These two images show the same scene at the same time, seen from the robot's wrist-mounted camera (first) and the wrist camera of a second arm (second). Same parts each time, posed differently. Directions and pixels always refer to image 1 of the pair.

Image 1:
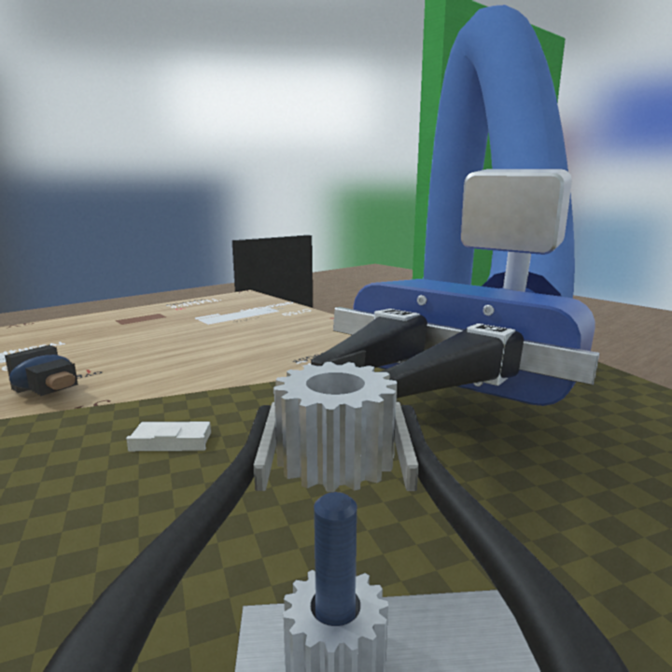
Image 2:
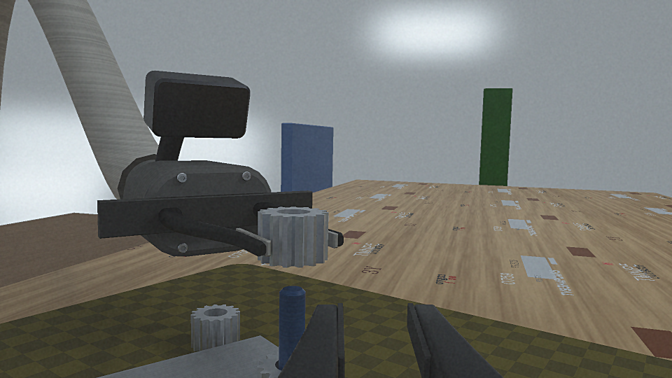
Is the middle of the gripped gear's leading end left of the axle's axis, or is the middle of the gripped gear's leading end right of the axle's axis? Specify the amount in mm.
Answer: 0 mm
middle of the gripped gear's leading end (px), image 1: [335, 457]
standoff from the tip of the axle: 11 mm

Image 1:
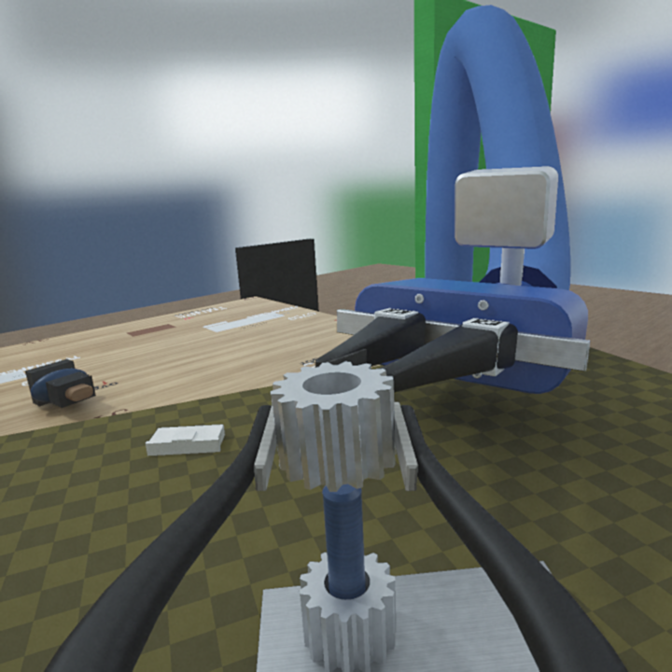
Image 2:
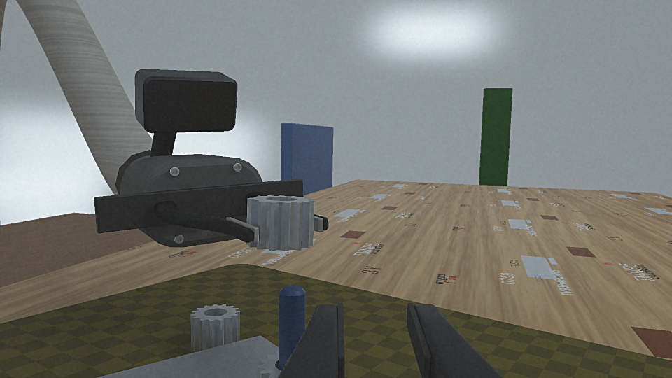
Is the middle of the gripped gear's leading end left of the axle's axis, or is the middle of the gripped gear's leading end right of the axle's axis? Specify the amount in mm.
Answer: left, 1 mm
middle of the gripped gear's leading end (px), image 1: [338, 457]
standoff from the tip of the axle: 15 mm

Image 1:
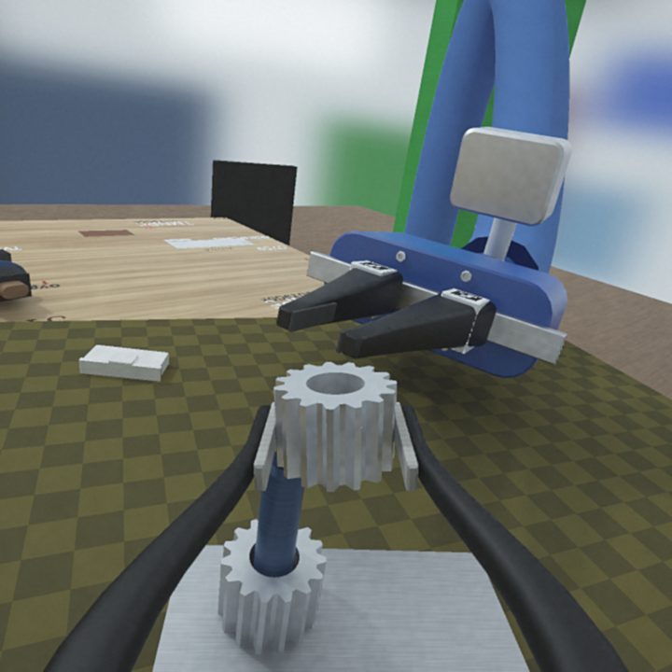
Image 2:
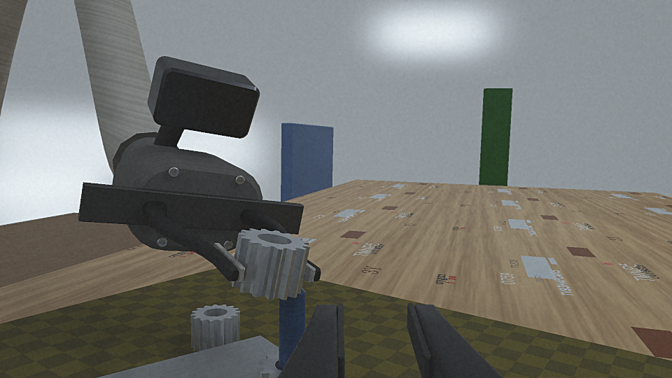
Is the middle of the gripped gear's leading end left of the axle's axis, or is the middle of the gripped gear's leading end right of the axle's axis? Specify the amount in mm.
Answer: right, 11 mm
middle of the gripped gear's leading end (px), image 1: [335, 457]
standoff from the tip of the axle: 3 mm

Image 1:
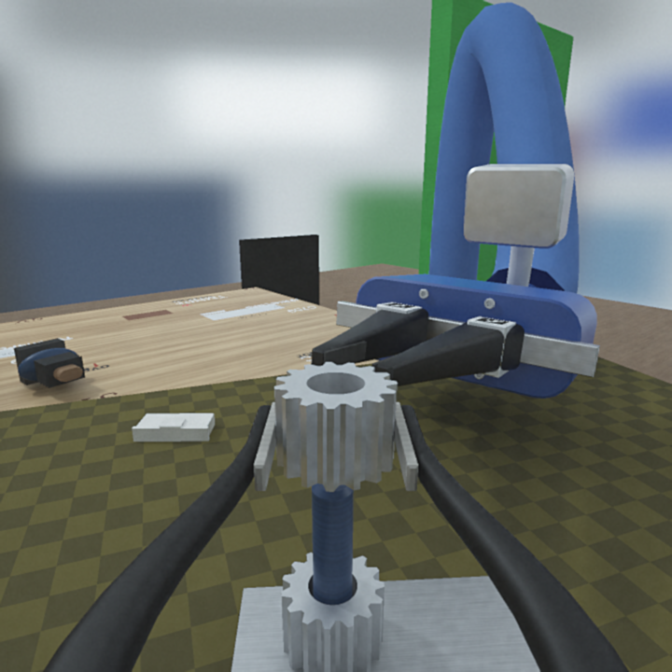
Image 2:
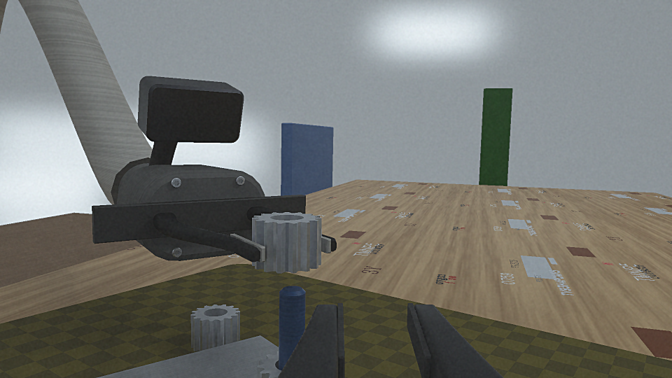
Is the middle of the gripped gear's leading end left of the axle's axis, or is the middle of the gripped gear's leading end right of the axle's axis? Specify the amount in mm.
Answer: right, 1 mm
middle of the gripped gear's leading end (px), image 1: [335, 457]
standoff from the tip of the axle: 9 mm

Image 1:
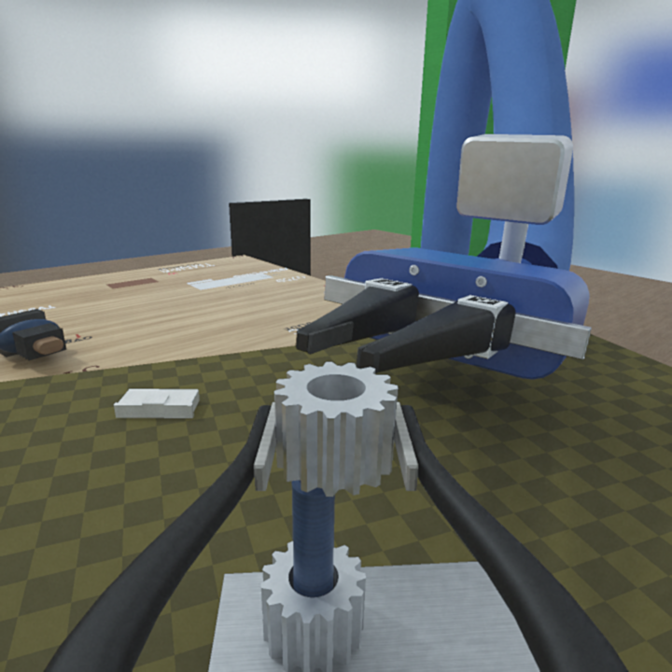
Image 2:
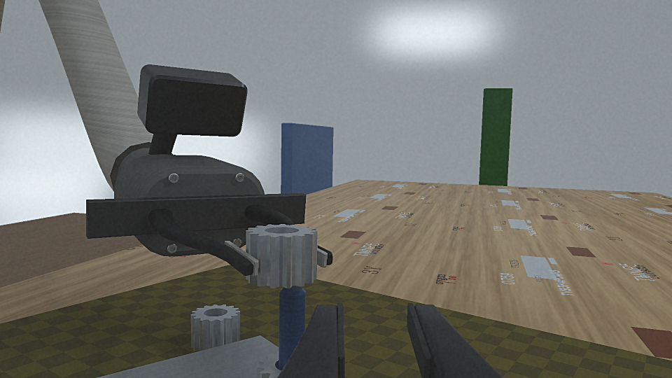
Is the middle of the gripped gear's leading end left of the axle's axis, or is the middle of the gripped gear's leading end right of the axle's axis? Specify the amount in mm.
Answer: right, 5 mm
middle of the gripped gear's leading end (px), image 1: [334, 458]
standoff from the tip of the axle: 5 mm

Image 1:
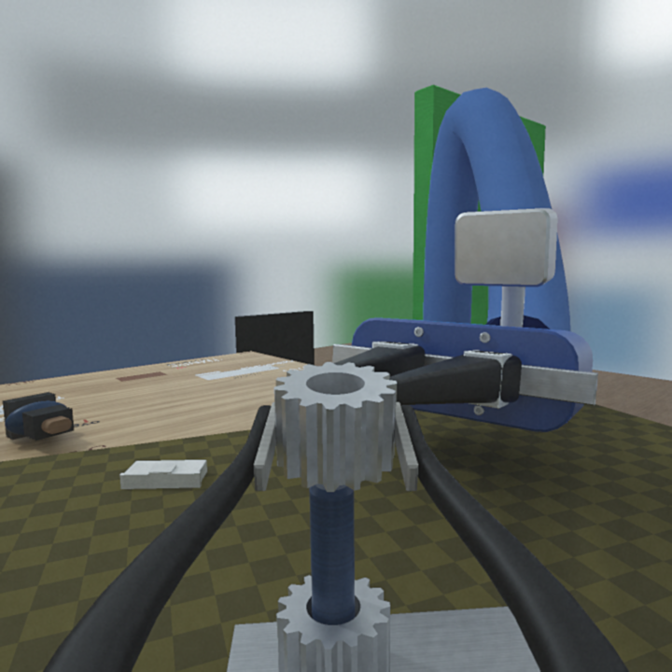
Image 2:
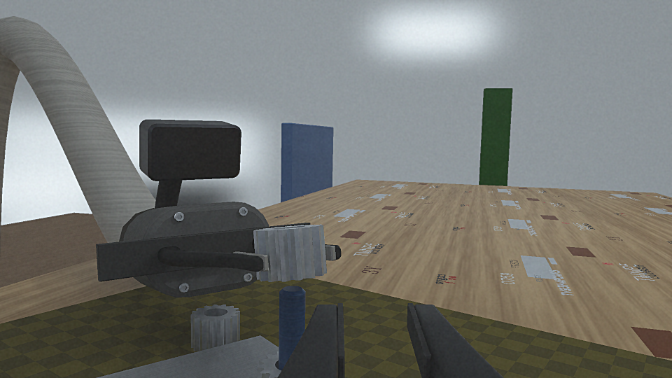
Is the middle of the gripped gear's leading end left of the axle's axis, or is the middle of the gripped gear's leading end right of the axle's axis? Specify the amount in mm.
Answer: right, 1 mm
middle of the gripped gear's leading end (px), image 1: [335, 457]
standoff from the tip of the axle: 5 mm
